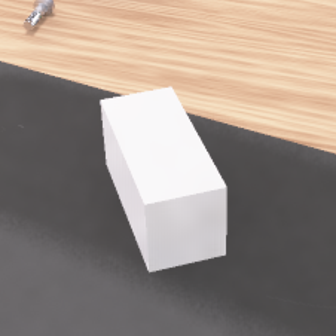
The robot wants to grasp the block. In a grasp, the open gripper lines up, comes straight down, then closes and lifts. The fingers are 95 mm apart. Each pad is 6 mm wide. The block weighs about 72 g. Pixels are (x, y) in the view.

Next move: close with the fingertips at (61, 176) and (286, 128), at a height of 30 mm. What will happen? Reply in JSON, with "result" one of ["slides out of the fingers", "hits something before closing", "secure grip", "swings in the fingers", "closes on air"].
{"result": "secure grip"}
